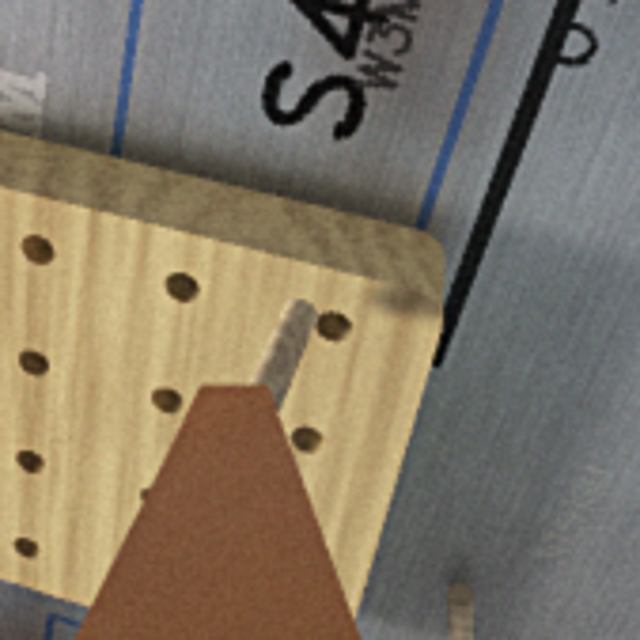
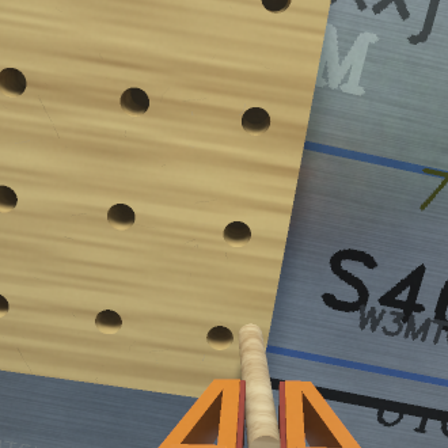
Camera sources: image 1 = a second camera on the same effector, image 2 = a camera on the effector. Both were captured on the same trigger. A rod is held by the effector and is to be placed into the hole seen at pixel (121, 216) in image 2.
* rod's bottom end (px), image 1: (301, 313)
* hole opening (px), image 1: (167, 400)
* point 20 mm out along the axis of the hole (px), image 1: (129, 492)
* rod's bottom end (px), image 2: (250, 335)
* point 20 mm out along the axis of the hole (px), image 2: (99, 253)
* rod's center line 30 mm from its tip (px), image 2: (260, 412)
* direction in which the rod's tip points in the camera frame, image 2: [-0.06, -0.16, 0.99]
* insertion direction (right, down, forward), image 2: [-0.01, -0.24, 0.97]
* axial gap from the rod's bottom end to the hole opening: 6 mm
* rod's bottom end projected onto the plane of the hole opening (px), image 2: (250, 321)
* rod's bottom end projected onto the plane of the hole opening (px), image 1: (307, 288)
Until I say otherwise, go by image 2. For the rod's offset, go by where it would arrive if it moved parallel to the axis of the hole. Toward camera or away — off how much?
17 mm away from the camera.
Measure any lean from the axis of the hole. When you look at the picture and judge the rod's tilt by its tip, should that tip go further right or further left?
The tip should go further right.
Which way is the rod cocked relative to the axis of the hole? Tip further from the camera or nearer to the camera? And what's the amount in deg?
further, 6°
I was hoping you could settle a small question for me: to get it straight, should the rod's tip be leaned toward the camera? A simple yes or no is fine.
Yes
